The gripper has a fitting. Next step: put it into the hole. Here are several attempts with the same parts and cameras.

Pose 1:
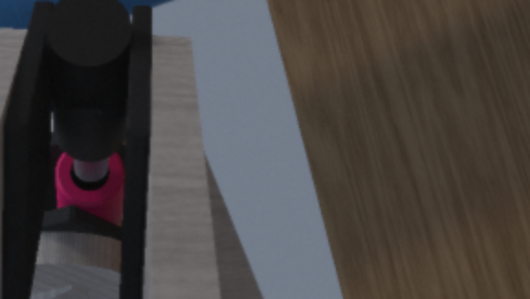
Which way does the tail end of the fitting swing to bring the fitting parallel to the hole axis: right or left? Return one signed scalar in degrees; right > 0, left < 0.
0
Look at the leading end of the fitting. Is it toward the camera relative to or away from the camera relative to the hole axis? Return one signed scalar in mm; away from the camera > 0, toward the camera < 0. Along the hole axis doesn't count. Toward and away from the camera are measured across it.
0
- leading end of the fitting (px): [90, 165]
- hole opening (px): [89, 172]
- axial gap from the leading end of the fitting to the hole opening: 1 mm

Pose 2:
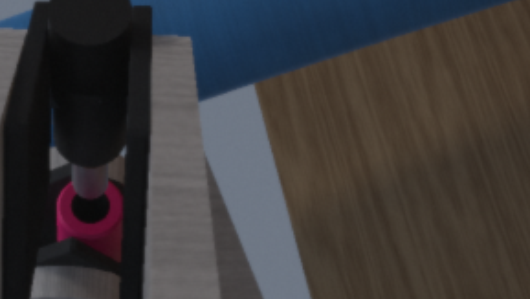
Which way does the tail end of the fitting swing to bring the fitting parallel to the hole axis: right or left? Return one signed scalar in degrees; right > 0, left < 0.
0
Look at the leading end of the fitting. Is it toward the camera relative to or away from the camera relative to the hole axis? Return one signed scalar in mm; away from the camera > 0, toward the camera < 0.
0
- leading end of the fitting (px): [90, 183]
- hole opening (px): [90, 205]
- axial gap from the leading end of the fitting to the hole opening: 6 mm

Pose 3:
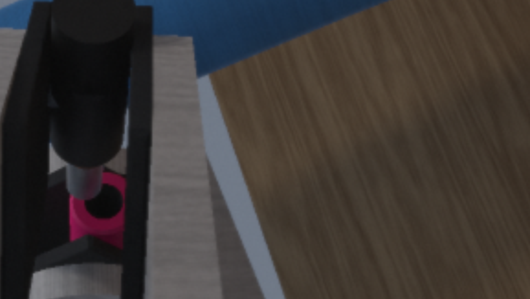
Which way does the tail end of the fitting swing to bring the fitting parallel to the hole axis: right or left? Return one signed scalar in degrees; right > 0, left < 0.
-2
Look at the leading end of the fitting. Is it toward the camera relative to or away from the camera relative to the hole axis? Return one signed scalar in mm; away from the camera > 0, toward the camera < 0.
0
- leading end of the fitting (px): [84, 184]
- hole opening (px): [103, 201]
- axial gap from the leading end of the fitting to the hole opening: 5 mm

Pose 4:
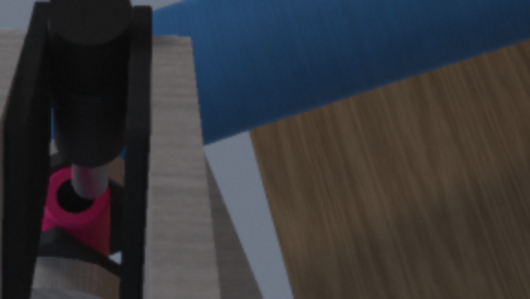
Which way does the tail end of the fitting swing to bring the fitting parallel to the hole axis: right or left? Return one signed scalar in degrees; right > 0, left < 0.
0
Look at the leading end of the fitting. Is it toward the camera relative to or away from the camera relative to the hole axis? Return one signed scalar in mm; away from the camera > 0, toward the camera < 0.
0
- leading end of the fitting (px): [90, 183]
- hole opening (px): [75, 195]
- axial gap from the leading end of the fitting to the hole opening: 2 mm

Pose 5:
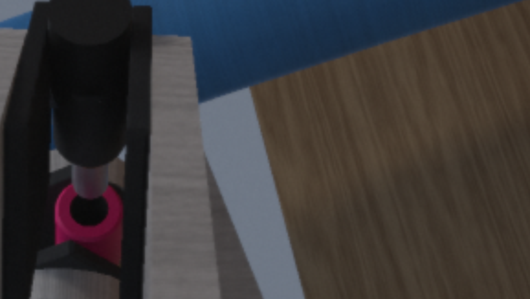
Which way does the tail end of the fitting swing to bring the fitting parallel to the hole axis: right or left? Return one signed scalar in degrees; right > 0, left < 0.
0
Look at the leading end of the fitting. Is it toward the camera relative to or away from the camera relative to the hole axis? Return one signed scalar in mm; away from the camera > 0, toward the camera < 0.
0
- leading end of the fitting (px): [90, 183]
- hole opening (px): [89, 208]
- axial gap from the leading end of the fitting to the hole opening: 6 mm

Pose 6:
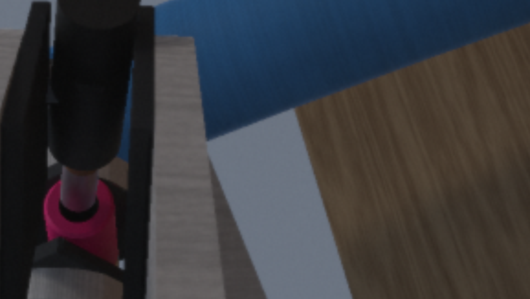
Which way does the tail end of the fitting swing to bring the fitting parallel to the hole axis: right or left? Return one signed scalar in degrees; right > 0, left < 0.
-7
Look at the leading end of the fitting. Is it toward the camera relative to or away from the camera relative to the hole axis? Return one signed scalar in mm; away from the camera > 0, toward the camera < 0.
0
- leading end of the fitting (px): [78, 196]
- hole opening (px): [78, 204]
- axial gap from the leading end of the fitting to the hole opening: 1 mm
